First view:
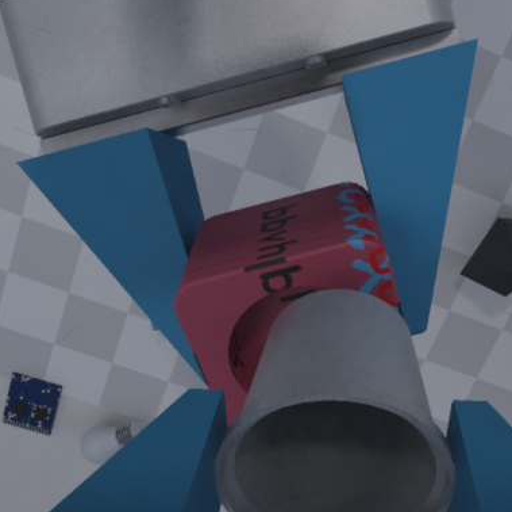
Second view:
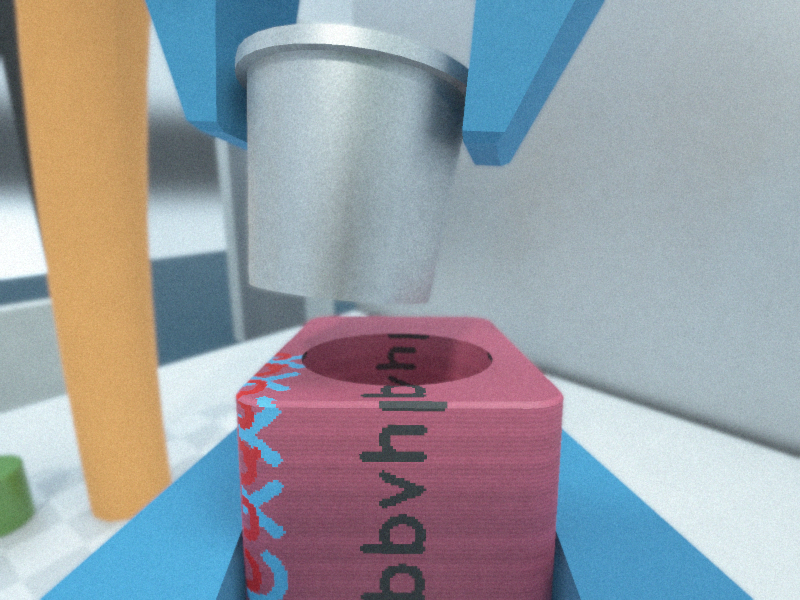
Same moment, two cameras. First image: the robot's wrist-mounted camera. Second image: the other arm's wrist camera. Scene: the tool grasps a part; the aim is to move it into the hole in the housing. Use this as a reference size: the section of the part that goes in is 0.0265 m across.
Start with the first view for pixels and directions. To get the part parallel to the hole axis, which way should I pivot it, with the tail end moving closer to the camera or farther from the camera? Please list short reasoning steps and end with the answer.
Leading end at (340, 349)
20 mm back along its center line: (336, 432)
If it were straight, that would be at (348, 424)
The difference has a component of 7.3 px farther from the camera
At about 5.01 px/mm, that's 7.3 / 5.01 = 1.5 mm
Its tail end leans asin(1.5 / 20) = 4° that way, so its leading end points closer to the camera
Answer: closer
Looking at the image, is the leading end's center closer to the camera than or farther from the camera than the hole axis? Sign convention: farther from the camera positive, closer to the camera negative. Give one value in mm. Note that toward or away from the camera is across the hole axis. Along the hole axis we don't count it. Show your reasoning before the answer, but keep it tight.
The first view: leading end at (340, 349), hole at (305, 353)
The second view: leading end at (341, 290), hole at (397, 354)
Let g be the gap along the axis, d the offset away from the first view's camera, and s the offset to the right in the first view
s ≈ 6.7 mm
In the first view it looks -0.6 mm out along the axis: 0.58 g + 0.81 d - 0.04 s = -0.6
In the second view it looks 9.4 mm out along the axis: 0.96 g + 0.26 d + 0.06 s = 9.4
Solving: g = 11.8 mm, d = -8.8 mm
Answer: -8.8
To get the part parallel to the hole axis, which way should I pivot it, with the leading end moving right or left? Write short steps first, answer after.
Leading end at (340, 349)
20 mm back along its center line: (336, 432)
If it were straight, that would be at (348, 424)
The difference has a component of 12.2 px left
At about 6.48 px/mm, that's 12.2 / 6.48 = 1.9 mm
Its tail end leans asin(1.9 / 20) = 5° that way, so its leading end points right
Answer: left
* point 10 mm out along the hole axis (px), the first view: (306, 384)
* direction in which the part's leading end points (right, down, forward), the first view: [0.02, -0.50, 0.87]
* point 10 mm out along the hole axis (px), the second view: (397, 295)
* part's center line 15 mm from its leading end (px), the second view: (351, 189)
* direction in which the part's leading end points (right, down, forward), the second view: [-0.11, 0.99, 0.10]
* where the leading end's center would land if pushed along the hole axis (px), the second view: (342, 366)
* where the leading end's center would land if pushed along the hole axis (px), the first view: (336, 315)
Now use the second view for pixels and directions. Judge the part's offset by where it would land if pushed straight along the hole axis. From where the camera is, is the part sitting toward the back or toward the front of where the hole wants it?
front
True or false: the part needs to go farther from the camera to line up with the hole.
True
